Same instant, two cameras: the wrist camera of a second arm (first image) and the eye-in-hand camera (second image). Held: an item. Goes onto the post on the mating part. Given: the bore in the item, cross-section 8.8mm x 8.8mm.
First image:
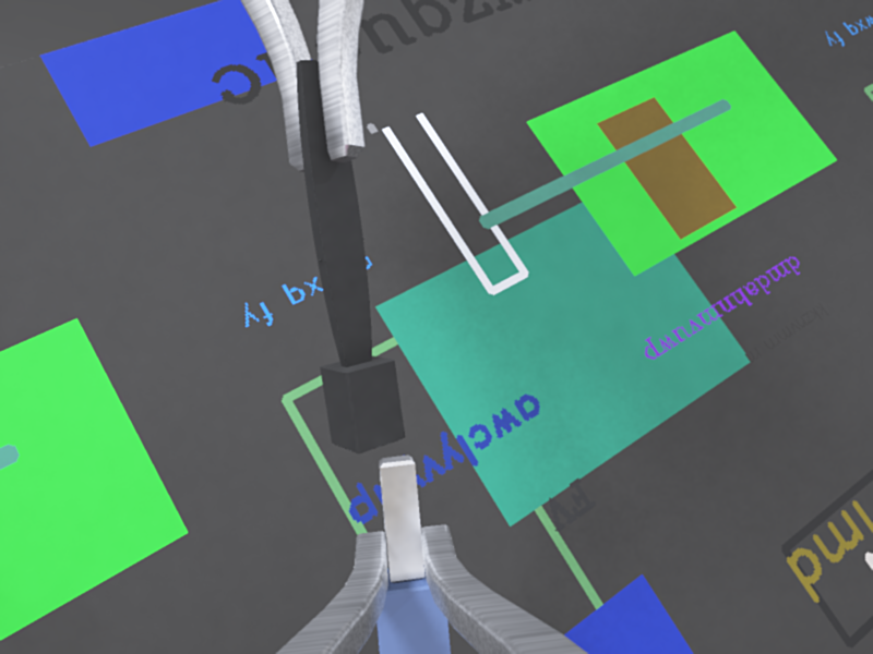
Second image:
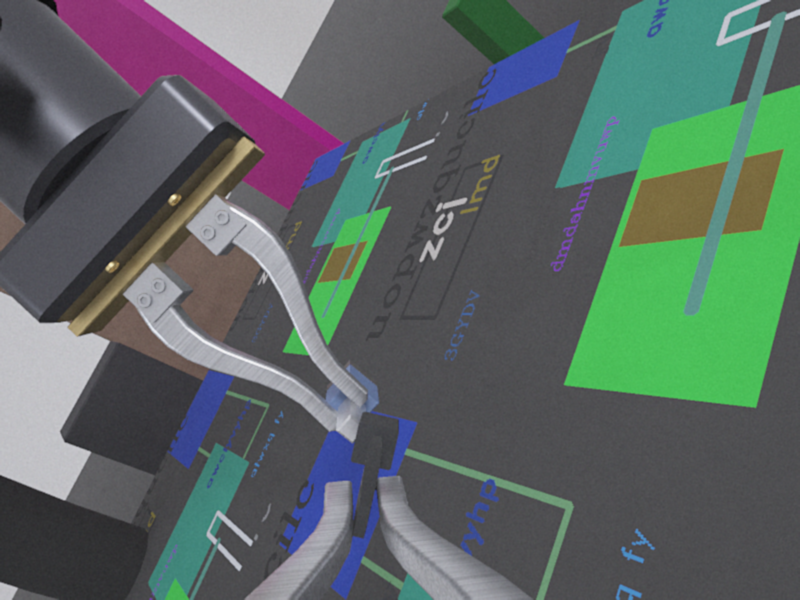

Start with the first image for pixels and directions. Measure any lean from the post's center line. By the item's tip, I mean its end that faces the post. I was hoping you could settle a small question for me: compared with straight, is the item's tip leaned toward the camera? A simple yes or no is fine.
No
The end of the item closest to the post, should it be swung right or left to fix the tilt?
It should be swung left.
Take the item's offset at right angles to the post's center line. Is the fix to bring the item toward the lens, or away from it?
Toward the lens, 7.0 mm.
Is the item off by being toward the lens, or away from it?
Away from the lens, 7.0 mm.
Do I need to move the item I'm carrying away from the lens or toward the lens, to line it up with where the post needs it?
I need to move it toward the lens.
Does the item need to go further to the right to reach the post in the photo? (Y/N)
Y
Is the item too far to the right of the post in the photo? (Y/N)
N
